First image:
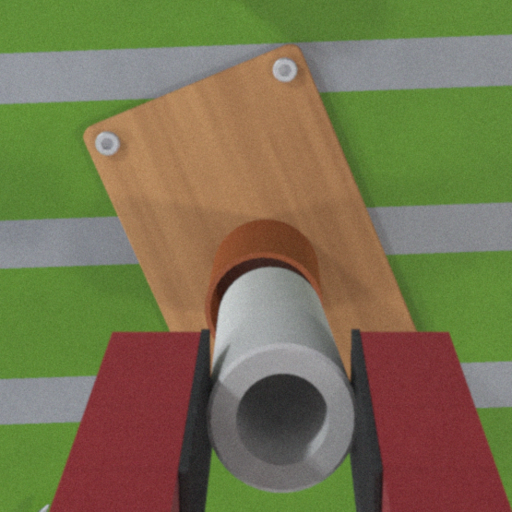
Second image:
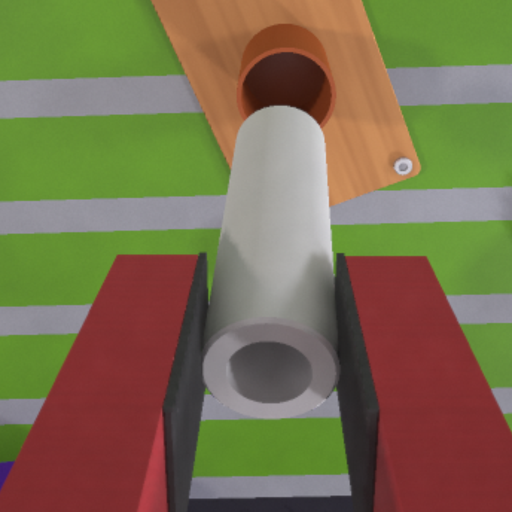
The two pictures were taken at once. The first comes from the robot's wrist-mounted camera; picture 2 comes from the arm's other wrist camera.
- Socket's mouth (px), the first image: (264, 309)
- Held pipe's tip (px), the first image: (270, 319)
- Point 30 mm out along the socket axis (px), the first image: (261, 356)
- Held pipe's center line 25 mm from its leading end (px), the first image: (274, 345)
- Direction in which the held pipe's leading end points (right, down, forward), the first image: [-0.03, -0.05, 1.00]
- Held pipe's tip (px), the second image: (280, 146)
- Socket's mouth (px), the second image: (286, 96)
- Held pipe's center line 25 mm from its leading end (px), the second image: (277, 202)
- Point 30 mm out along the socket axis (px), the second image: (288, 135)
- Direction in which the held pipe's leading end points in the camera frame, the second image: [0.04, -0.50, 0.87]
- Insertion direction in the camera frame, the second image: [0.01, -0.38, 0.92]
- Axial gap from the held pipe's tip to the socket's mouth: 23.0 mm
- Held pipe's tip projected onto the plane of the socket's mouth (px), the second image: (279, 115)
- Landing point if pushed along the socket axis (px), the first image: (271, 286)

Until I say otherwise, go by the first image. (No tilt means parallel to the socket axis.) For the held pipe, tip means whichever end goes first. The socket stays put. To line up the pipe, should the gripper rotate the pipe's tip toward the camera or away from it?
Rotate the tip 7° toward the camera.

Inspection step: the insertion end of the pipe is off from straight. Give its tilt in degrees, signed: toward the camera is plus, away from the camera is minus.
-7°

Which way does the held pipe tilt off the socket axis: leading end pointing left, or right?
Left

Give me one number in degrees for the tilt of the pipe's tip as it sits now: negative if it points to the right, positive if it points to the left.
+2°

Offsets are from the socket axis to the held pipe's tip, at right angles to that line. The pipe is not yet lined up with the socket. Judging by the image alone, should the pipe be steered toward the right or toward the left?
Toward the left

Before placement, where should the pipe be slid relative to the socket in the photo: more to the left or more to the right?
It should be slid more to the left.

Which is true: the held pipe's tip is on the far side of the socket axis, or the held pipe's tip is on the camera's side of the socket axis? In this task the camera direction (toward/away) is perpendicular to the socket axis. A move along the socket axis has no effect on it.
Camera's side

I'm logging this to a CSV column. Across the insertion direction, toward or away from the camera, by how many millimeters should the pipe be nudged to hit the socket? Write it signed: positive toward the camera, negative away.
-5.5

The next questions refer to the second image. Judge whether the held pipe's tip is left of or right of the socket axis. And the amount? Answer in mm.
2.0 mm left

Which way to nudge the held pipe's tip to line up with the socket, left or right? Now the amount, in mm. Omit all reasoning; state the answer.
2.0 mm right
